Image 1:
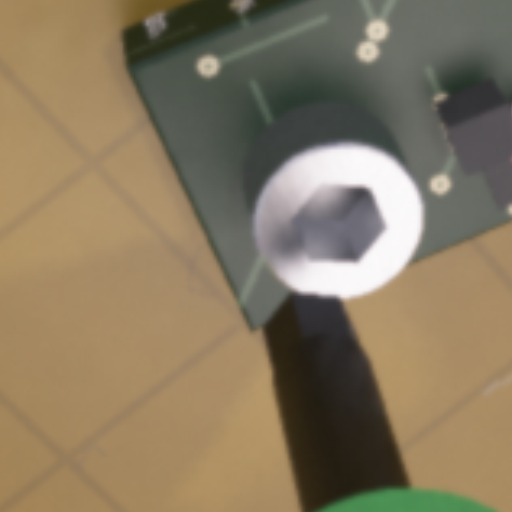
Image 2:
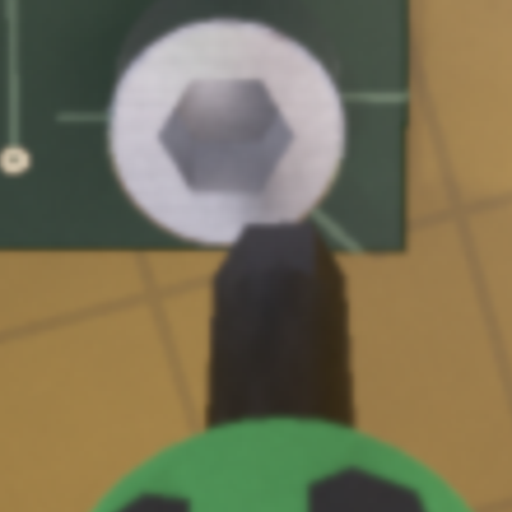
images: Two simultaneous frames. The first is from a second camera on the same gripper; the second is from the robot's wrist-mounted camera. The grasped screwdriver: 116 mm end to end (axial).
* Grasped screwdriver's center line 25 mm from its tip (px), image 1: [347, 465]
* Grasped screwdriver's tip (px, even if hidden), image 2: [279, 273]
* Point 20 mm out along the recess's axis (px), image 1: [371, 316]
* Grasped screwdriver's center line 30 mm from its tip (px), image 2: [280, 475]

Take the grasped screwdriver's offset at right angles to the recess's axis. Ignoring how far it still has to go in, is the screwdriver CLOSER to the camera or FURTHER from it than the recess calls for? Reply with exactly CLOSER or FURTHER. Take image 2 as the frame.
FURTHER

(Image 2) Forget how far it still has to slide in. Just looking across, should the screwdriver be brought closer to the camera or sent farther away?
closer

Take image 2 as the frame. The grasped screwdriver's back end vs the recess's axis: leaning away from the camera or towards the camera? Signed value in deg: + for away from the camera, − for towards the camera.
0
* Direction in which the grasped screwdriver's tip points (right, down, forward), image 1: [-0.23, -0.35, 0.91]
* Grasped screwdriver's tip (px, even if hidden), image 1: [308, 327]
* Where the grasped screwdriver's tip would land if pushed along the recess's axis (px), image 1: [295, 280]
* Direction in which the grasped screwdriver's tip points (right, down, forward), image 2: [0.00, -0.21, 0.98]
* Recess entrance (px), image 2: [226, 136]
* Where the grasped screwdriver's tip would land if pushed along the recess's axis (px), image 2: [279, 219]
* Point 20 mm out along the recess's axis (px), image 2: [221, 242]
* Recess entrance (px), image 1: [340, 223]

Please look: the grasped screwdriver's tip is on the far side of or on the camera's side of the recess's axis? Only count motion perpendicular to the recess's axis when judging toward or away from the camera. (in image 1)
Far side
